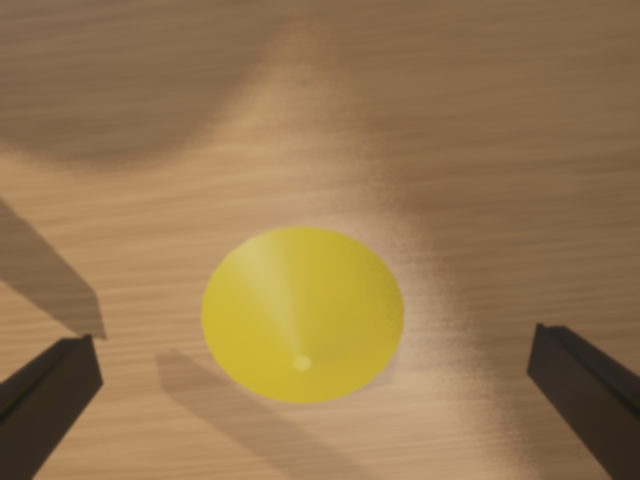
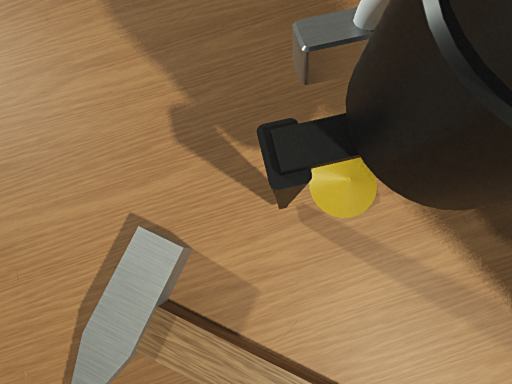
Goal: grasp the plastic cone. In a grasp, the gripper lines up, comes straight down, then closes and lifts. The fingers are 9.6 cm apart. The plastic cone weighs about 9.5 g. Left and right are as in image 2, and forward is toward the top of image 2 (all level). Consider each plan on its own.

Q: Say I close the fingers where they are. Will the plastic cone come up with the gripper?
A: No.

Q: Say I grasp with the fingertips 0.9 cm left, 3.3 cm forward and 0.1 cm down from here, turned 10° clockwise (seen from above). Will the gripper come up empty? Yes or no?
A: Yes

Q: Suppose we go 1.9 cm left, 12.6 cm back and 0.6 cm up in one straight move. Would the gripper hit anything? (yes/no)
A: yes

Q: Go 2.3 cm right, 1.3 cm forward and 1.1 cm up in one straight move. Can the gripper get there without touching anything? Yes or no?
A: Yes
